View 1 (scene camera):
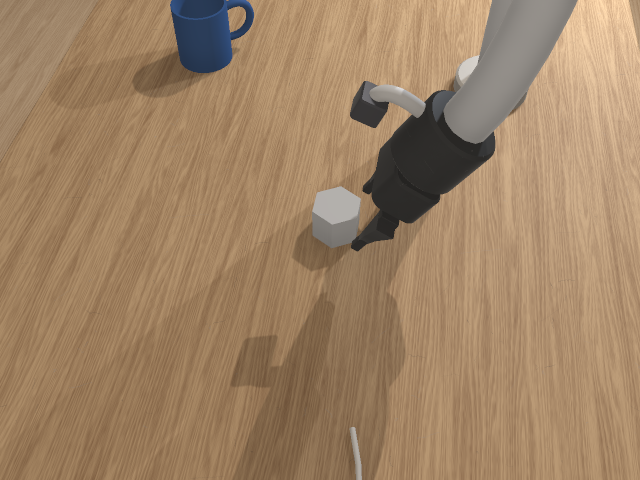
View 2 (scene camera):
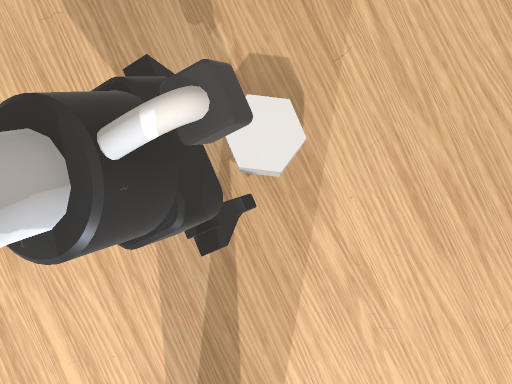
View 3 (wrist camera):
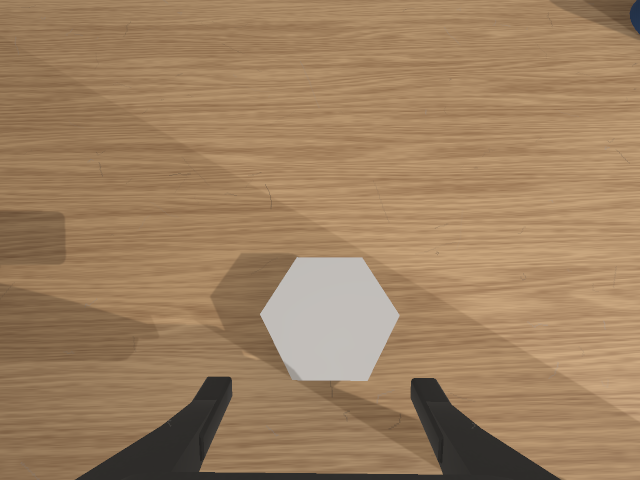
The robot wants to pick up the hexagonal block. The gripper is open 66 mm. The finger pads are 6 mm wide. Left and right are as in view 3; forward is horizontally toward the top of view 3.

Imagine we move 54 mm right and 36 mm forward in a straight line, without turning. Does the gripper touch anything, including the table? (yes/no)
yes
